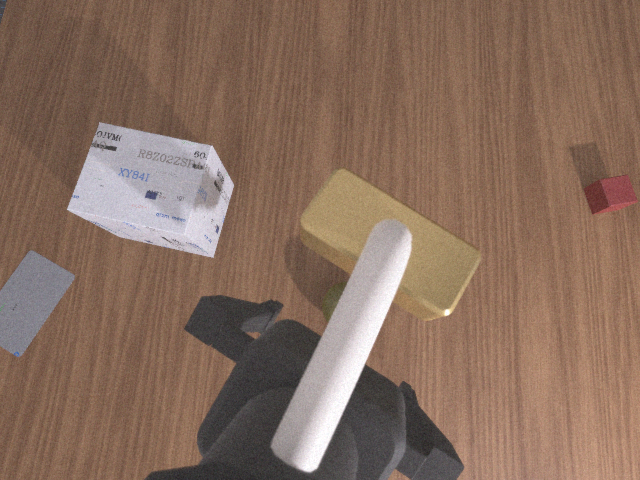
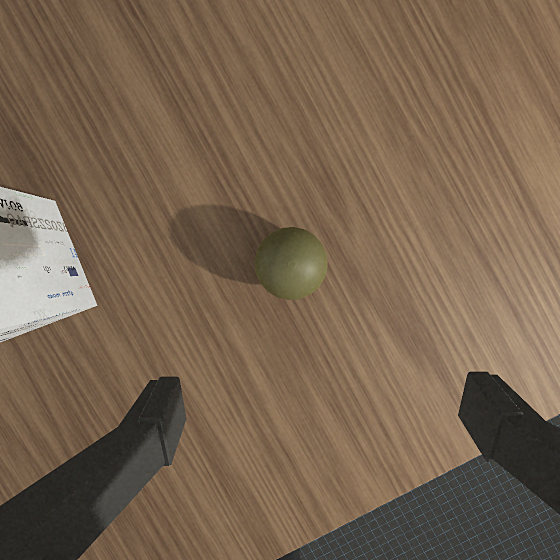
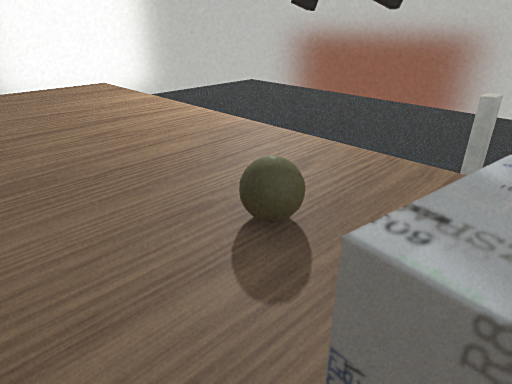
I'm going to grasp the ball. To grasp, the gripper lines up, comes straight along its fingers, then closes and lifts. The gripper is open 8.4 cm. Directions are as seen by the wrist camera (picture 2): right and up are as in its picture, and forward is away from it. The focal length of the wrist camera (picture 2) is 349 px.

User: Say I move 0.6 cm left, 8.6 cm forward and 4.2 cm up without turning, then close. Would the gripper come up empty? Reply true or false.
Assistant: true

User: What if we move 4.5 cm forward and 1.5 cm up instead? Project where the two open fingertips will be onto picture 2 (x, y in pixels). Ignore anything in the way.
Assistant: (212, 327) and (407, 323)

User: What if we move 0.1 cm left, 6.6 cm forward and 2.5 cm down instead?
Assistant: (218, 403) and (389, 400)

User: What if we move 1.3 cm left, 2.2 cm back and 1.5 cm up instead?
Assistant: (103, 367) and (453, 361)
